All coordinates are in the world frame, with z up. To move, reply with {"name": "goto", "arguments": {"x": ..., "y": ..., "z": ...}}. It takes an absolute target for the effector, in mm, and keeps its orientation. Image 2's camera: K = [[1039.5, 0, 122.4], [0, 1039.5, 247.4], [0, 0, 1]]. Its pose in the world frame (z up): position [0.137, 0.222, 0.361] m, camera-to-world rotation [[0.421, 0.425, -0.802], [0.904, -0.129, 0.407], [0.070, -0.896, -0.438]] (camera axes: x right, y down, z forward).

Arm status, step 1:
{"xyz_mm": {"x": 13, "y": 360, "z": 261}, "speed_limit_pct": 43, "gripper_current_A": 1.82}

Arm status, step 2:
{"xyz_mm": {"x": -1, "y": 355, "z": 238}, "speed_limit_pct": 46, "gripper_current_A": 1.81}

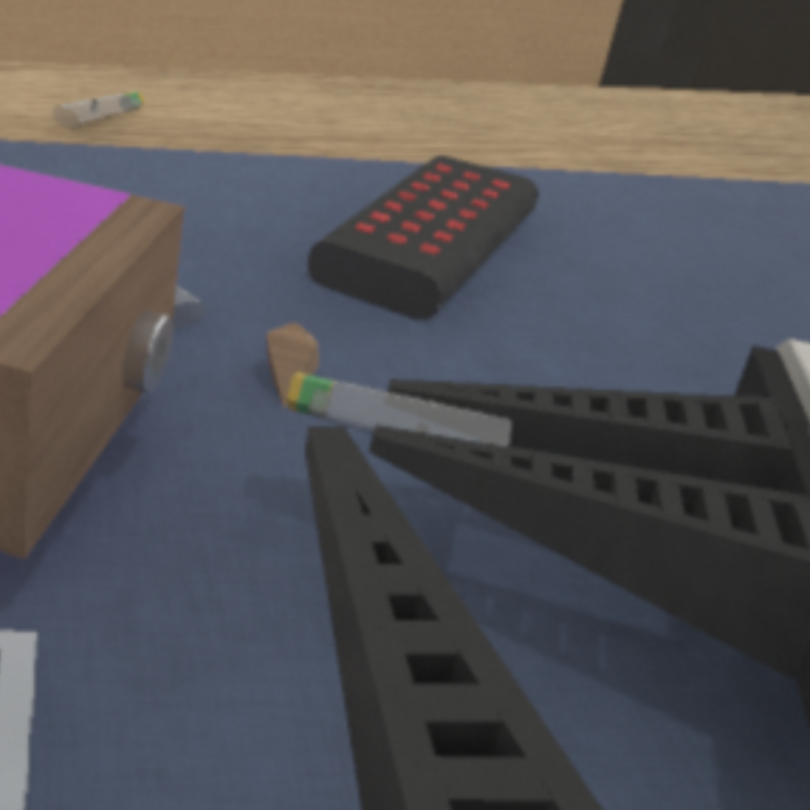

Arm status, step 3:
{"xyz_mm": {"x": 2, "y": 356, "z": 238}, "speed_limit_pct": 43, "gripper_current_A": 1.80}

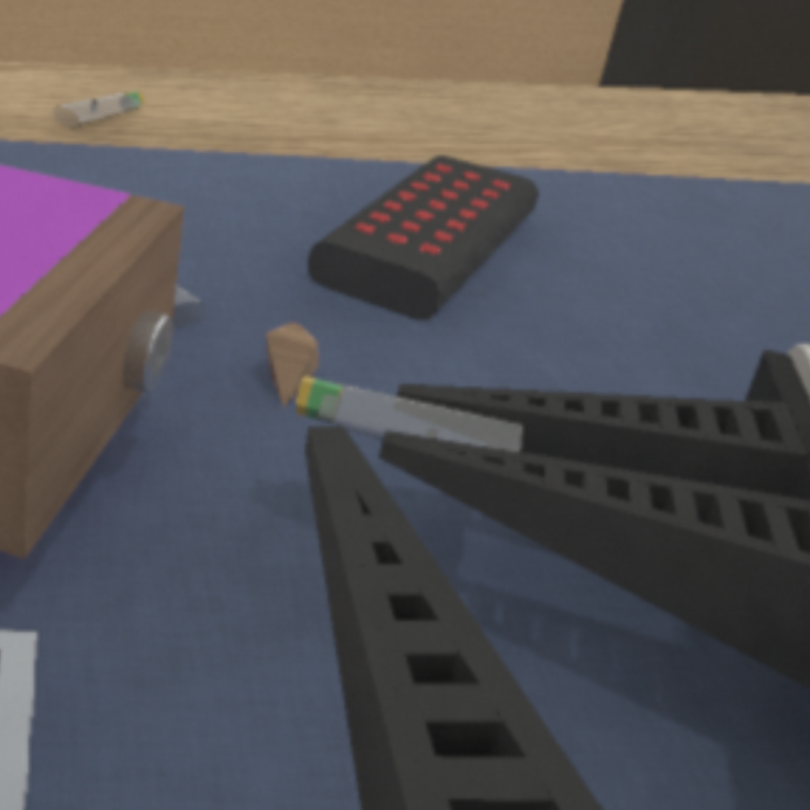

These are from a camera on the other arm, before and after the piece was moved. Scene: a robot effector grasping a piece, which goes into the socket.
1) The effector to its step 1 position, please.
{"name": "goto", "arguments": {"x": 13, "y": 360, "z": 261}}
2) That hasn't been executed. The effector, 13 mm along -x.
{"name": "goto", "arguments": {"x": -11, "y": 356, "z": 238}}
